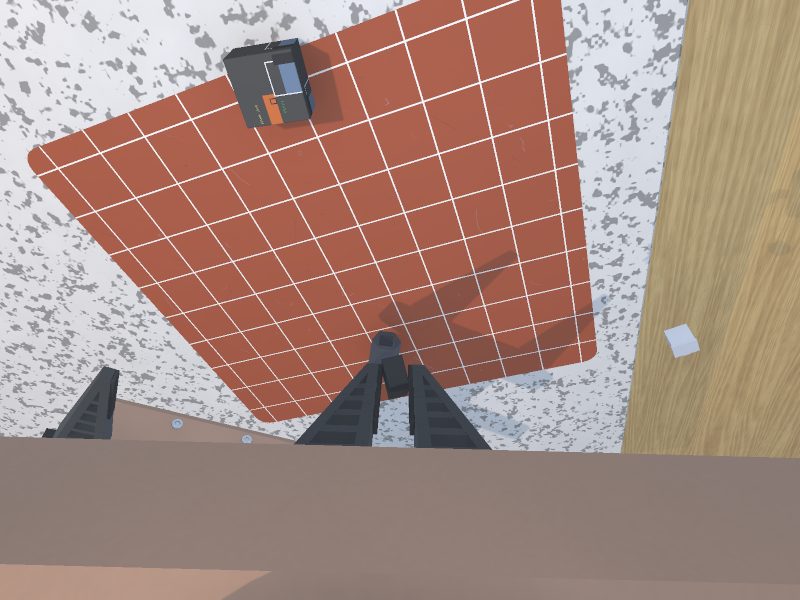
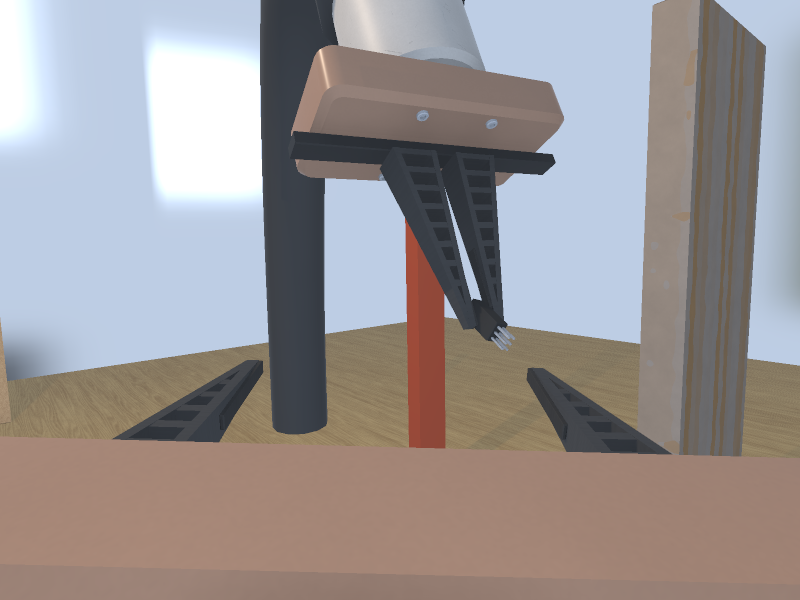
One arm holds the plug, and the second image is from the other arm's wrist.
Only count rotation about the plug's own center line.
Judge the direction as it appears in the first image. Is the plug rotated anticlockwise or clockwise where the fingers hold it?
Anticlockwise
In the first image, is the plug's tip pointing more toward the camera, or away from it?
Away
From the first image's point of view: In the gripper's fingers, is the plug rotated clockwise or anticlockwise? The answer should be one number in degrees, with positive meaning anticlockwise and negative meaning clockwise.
+16
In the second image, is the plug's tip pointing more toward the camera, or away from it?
Toward
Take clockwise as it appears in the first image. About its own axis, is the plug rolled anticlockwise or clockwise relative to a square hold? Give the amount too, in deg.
16° anticlockwise
